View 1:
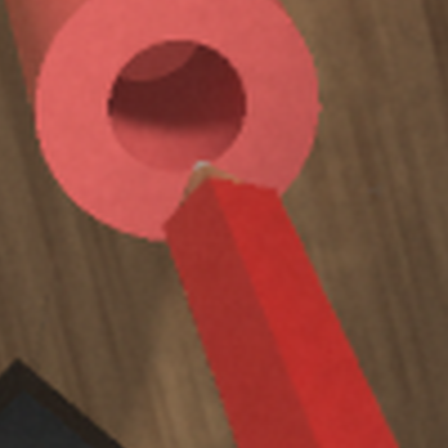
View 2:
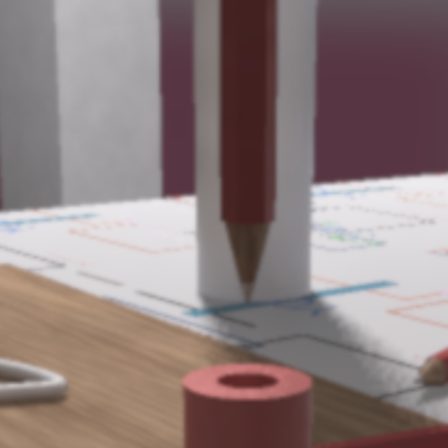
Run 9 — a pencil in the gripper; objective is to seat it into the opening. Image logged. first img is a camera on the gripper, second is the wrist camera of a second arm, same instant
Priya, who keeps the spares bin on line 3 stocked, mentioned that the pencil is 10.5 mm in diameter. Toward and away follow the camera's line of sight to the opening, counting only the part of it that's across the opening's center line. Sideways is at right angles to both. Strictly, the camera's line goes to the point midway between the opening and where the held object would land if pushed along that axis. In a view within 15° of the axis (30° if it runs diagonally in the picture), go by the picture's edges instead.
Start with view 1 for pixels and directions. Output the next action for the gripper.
It's lined up and straight, so push it straight in.
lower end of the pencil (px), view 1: [200, 167]
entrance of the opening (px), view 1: [177, 106]
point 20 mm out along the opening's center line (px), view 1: [210, 185]
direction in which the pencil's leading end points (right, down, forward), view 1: [0.01, -0.19, 0.98]
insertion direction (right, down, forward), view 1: [0.01, -0.18, 0.98]
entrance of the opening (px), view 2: [247, 380]
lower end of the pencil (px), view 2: [247, 302]
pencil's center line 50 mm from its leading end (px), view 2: [248, 23]
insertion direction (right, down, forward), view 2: [-0.02, 0.95, 0.31]
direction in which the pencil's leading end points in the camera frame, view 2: [-0.02, 0.95, 0.32]
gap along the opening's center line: 15.4 mm
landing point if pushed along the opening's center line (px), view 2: [247, 380]
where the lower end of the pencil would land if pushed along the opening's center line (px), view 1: [175, 107]
